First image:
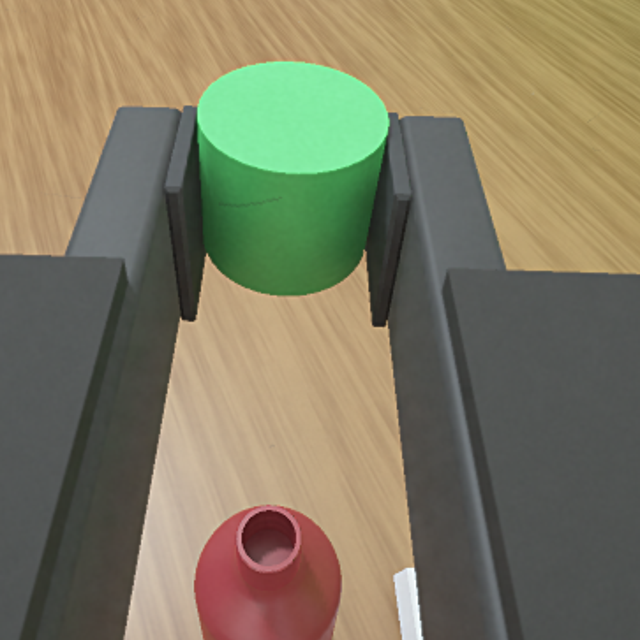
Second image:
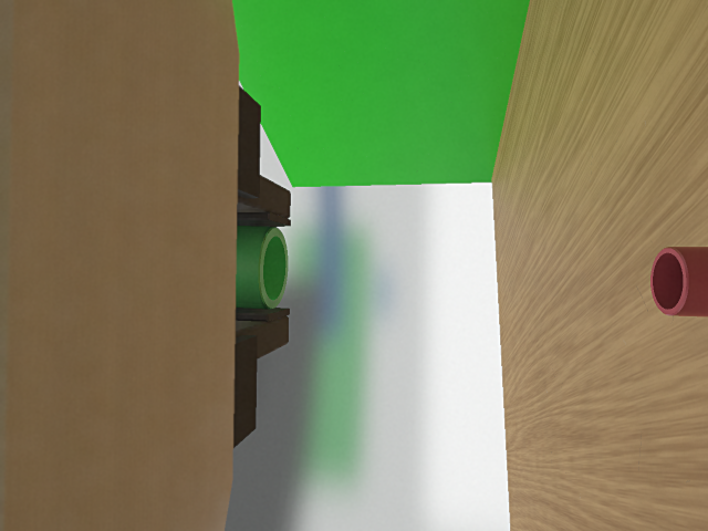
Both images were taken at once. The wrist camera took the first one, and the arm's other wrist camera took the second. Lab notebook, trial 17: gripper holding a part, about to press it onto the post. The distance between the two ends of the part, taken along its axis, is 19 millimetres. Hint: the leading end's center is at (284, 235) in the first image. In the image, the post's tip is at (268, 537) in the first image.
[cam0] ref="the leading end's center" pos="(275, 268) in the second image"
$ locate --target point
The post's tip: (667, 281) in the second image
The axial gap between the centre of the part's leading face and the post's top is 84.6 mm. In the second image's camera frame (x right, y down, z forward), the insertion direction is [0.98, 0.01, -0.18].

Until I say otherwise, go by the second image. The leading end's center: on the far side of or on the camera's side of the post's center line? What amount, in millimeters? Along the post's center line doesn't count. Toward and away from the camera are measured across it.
Far side, 3 mm
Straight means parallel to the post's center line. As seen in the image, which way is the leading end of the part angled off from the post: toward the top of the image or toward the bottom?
bottom
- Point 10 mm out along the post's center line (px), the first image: (269, 516)
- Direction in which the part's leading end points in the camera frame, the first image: [-0.06, 0.71, 0.70]
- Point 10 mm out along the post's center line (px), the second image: (612, 280)
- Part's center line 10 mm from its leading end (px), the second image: (237, 266)
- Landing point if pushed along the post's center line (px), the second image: (658, 273)
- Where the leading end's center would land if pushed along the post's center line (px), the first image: (276, 522)
